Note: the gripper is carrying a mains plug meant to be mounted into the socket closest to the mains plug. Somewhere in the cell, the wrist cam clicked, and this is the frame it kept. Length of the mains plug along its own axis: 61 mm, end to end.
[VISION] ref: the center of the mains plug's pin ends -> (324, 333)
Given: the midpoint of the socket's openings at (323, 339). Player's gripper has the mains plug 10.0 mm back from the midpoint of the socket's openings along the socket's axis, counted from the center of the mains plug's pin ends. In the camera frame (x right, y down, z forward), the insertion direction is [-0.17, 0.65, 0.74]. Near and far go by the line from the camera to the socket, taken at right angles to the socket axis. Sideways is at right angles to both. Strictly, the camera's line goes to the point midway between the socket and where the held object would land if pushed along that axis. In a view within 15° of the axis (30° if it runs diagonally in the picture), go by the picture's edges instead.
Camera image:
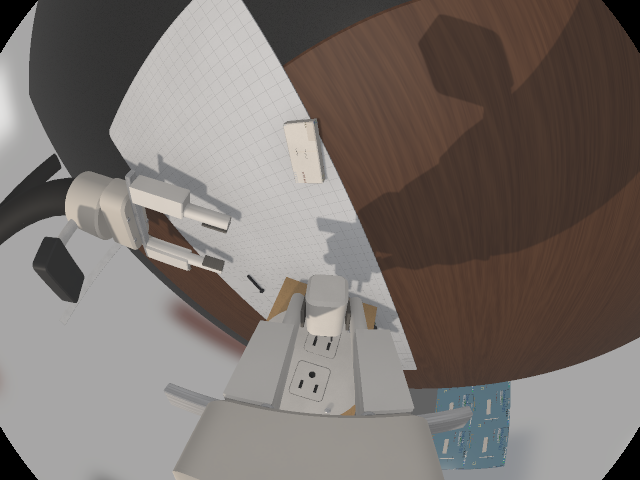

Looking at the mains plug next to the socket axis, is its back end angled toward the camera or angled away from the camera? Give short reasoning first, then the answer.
Tip at (324, 333)
50 mm back along its center line: (326, 298)
If it were straight, that would be at (338, 310)
The difference has a component of 5.6 px away from the camera
At about 1.28 px/mm, that's 5.6 / 1.28 = 4.4 mm
Its back end leans asin(4.4 / 50) = 5° that way, so its tip points toward the camera
Answer: Away
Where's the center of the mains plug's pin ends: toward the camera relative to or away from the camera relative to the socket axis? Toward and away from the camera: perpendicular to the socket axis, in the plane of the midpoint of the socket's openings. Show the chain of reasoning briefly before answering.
Tip at (324, 333), socket at (323, 339)
Gap along the axis ≈ 10.0 mm
Pushed straight in, it lands at (322, 336)
Its miss has a component of 1.6 px away from the camera
Scale that way ≈ 1.03 px/mm
Offset = 1.6 / 1.03 = 1.6 mm
Answer: Away
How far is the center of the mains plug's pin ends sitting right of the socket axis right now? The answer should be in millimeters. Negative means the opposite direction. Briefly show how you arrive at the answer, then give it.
Tip at (324, 333), socket at (323, 339)
Gap along the axis ≈ 10.0 mm
Pushed straight in, it lands at (322, 336)
Its miss has a component of 2.5 px left
Scale that way ≈ 1.11 px/mm
Offset = 2.5 / 1.11 = 2.3 mm
Answer: -2.3
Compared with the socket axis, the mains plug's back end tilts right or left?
Left
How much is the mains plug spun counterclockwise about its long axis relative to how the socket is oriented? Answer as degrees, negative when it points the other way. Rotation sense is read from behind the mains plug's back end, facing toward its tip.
11
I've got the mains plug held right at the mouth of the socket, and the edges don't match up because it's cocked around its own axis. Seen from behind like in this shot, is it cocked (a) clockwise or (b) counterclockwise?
b
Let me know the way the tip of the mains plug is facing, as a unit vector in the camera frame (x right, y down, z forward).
[-0.02, 0.79, 0.61]
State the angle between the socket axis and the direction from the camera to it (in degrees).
20°
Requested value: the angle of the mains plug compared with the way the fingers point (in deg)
67°
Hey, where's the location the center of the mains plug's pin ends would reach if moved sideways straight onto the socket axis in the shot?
(325, 335)
